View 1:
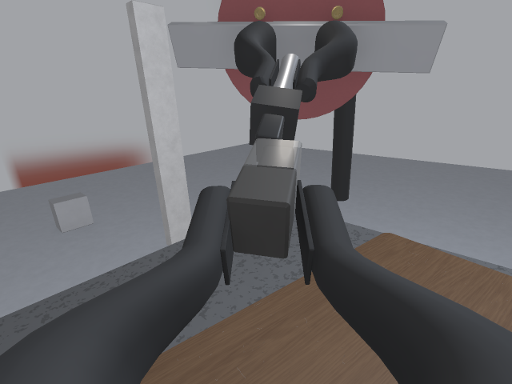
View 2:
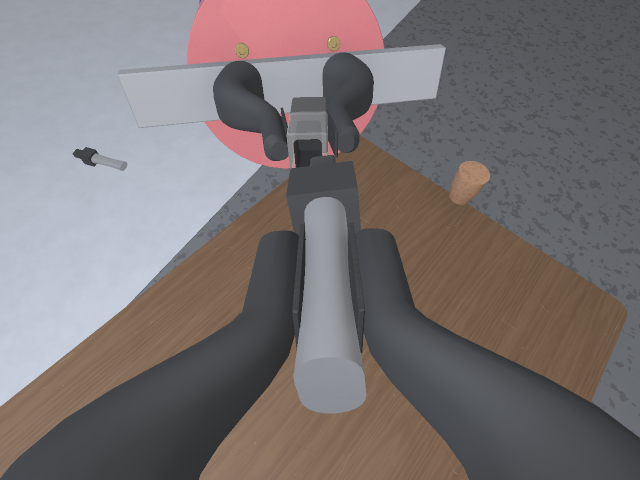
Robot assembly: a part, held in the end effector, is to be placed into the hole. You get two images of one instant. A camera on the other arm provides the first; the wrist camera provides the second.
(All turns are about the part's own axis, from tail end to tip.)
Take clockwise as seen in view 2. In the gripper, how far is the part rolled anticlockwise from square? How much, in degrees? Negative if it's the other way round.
6
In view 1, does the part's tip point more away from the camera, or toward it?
Toward
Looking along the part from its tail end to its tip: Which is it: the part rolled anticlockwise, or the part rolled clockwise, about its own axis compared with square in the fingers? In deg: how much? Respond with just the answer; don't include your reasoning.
6° anticlockwise
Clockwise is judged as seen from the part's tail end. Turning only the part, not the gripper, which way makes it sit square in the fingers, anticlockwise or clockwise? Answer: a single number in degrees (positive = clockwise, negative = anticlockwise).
6
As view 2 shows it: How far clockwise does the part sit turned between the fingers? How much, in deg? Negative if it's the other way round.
-6
